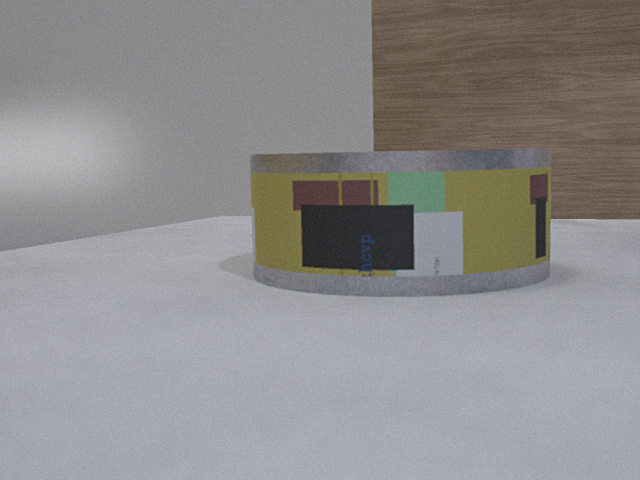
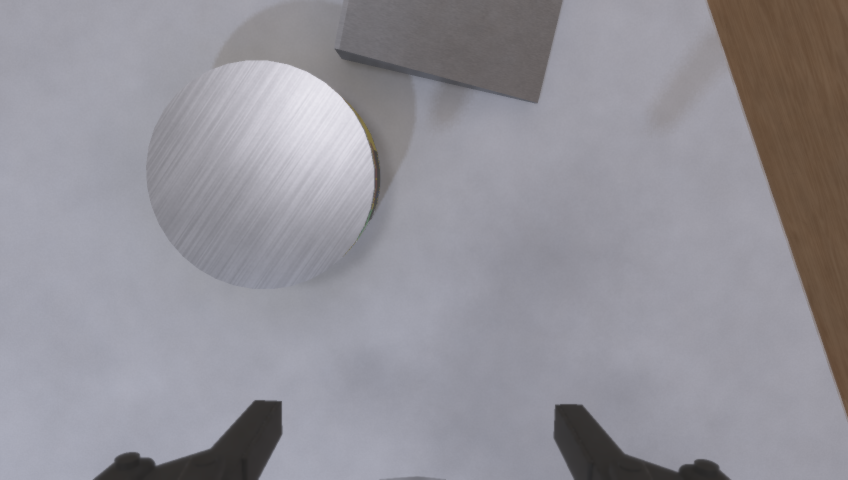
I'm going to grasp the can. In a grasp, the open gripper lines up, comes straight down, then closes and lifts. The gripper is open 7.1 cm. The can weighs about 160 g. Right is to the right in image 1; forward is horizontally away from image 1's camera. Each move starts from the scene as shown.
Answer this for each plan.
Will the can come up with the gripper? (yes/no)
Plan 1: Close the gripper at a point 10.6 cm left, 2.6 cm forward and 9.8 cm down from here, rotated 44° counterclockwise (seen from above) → no
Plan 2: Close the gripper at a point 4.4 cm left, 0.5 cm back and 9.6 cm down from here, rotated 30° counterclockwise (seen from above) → no
